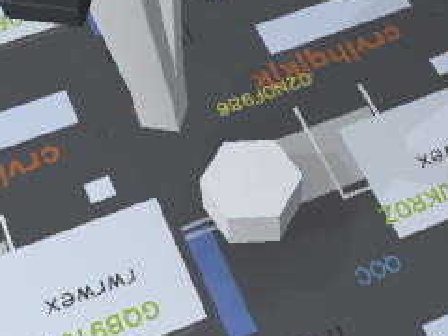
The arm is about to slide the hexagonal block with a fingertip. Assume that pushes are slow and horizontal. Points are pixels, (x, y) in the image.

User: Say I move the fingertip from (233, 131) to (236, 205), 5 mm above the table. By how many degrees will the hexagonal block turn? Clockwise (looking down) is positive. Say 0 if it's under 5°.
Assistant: -22
